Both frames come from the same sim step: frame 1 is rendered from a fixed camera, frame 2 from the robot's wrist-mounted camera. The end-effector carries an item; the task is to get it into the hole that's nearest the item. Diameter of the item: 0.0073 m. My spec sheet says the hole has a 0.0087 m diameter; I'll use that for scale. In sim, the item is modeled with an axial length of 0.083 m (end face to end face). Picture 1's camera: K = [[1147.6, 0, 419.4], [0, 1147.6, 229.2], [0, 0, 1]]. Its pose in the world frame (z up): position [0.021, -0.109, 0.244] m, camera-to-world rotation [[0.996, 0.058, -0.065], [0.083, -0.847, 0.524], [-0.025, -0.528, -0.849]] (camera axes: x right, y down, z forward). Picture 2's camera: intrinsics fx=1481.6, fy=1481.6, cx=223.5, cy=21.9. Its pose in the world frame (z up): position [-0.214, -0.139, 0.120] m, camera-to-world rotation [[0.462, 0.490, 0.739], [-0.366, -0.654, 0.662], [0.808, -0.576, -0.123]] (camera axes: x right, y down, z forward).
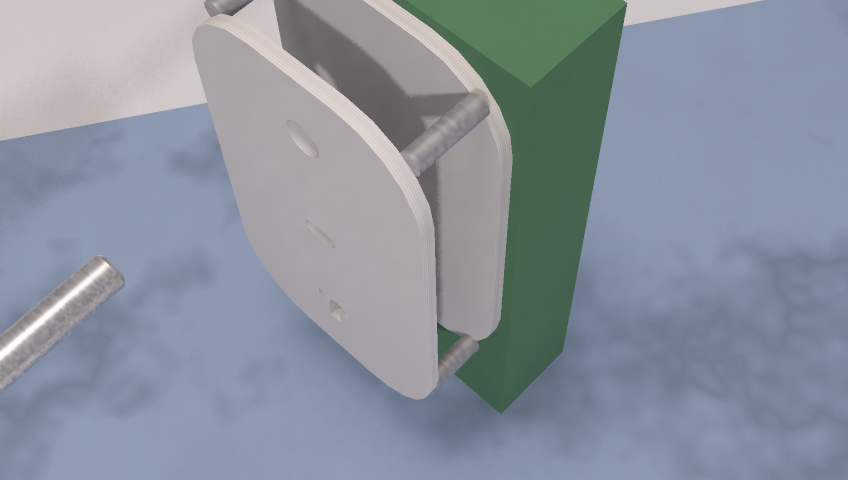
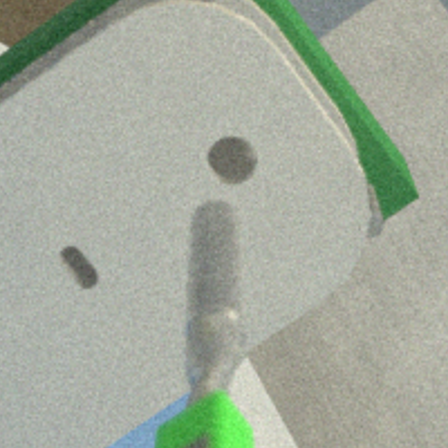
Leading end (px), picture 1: (112, 268)
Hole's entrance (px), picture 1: (302, 139)
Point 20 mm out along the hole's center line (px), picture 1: (219, 206)
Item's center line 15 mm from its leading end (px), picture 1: (43, 328)
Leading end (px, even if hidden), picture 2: (216, 222)
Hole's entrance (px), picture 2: (232, 160)
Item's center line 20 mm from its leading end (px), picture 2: (215, 278)
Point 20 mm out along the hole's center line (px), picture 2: (231, 197)
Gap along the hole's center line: 40.6 mm
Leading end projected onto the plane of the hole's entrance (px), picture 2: (218, 143)
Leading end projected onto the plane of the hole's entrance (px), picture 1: (288, 127)

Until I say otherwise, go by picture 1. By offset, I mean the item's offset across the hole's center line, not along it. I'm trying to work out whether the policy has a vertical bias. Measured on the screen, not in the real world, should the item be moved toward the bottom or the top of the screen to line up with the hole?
Bottom

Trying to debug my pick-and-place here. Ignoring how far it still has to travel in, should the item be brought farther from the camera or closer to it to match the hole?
Closer

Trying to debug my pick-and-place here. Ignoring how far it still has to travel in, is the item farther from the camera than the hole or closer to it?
Farther

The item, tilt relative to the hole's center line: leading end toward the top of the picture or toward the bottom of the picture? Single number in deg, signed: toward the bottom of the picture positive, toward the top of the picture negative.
-2
